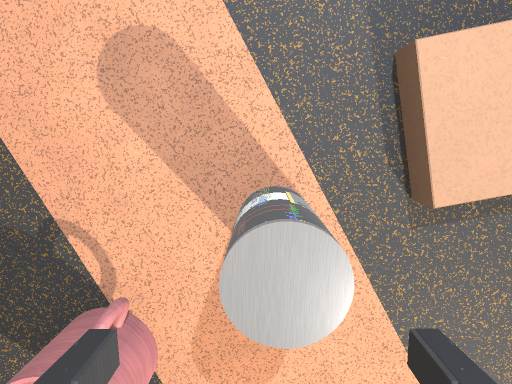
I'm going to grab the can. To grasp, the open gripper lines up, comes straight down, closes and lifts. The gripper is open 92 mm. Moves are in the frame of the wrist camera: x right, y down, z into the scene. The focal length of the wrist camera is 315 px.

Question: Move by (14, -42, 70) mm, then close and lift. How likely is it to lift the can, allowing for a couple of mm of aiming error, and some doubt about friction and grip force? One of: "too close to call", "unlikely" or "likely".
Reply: unlikely
